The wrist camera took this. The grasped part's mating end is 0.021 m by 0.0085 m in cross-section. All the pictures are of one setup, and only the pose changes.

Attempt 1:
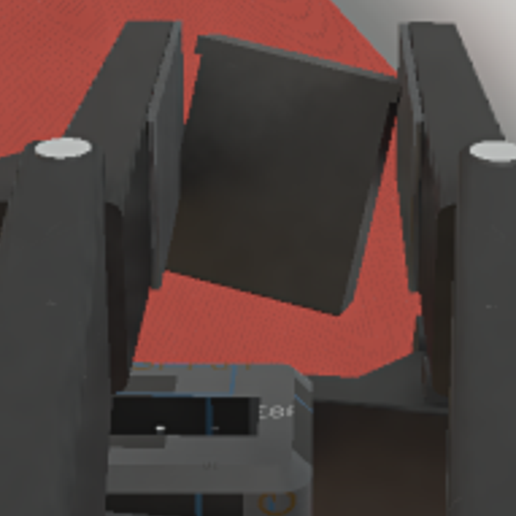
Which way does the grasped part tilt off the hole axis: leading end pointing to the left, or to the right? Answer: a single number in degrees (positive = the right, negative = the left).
-13

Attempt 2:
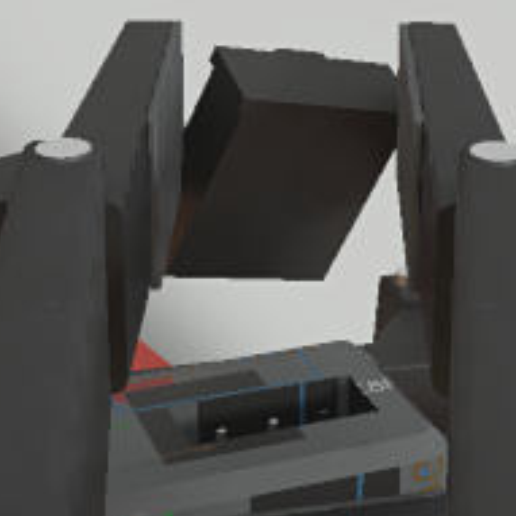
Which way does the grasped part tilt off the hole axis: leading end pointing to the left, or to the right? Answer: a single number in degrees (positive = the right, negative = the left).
-22
